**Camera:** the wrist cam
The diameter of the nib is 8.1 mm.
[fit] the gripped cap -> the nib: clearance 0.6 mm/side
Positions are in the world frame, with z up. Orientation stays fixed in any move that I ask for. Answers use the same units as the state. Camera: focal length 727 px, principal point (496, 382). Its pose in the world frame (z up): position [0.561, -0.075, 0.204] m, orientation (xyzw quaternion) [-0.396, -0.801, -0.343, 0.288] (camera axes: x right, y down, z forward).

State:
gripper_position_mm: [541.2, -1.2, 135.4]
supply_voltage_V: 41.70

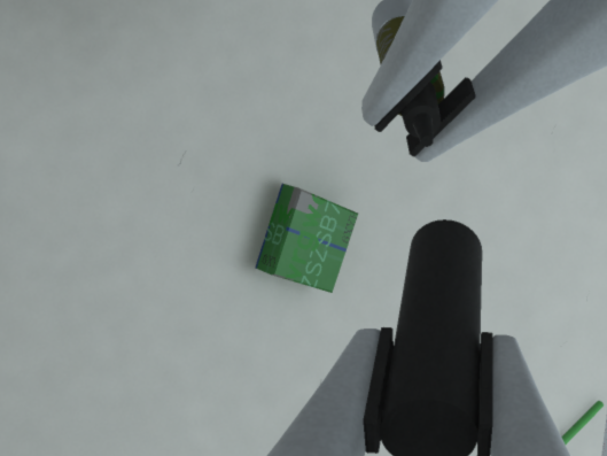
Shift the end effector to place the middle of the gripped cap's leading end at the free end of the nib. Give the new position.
[519.8, -0.1, 112.8]

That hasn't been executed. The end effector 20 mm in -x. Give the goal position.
[521.2, -1.2, 135.4]
